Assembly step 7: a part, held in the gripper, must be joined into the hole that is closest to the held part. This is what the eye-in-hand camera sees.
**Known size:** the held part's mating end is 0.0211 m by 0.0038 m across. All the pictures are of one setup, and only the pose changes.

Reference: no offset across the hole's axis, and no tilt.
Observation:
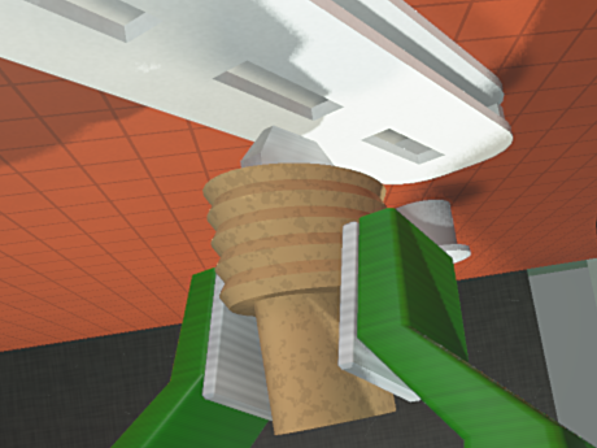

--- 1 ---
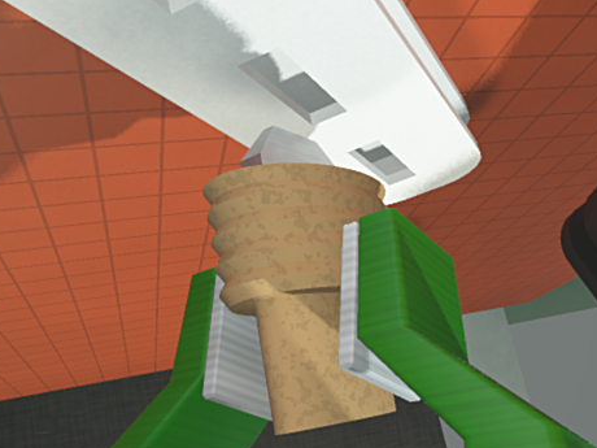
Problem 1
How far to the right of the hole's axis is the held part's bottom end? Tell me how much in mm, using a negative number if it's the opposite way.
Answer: -3
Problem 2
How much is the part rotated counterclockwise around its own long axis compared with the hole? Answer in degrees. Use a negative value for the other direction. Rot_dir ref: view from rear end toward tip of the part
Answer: +11.6
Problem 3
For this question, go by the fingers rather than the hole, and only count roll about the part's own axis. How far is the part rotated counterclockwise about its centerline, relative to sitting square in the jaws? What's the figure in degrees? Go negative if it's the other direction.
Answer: 0.0
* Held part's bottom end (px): (291, 135)
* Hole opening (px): (297, 91)
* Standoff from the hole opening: 6 mm

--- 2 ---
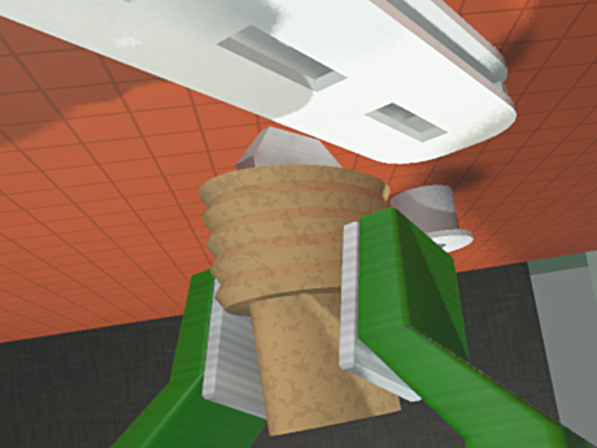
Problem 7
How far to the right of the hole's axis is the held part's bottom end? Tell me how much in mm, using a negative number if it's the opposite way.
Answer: -1
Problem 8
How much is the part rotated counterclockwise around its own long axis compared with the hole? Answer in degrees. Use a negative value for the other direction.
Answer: +6.4
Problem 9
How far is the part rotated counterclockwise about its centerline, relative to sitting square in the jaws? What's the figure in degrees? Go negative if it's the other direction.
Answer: +6.4
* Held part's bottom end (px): (291, 135)
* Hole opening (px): (287, 62)
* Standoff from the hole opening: 11 mm

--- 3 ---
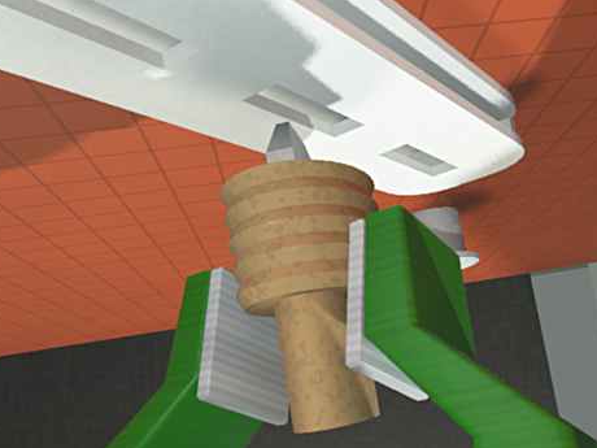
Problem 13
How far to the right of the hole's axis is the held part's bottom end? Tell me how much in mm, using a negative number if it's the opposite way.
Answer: -3
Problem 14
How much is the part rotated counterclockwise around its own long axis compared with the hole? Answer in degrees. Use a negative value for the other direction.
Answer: -24.7
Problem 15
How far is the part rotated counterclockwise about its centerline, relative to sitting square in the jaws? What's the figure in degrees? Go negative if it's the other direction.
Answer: -24.7
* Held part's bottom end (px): (291, 134)
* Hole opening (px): (308, 113)
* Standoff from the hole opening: 5 mm

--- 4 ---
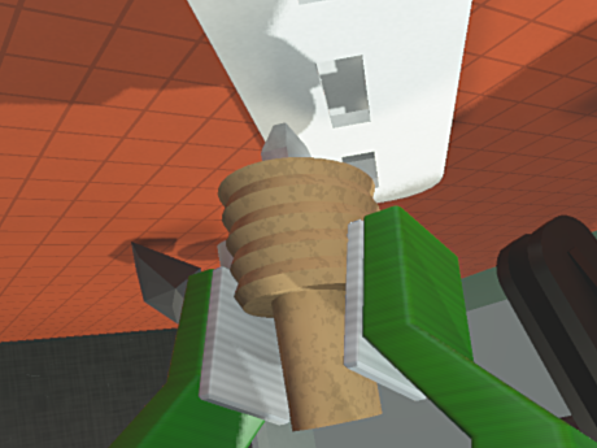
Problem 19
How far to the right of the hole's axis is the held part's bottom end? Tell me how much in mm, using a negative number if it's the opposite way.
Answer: -10
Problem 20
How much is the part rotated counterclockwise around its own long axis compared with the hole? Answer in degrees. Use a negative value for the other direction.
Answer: +8.8
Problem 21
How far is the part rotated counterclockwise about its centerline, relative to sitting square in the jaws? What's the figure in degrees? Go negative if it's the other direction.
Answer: -21.0
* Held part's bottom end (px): (290, 136)
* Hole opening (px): (345, 95)
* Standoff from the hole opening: 5 mm
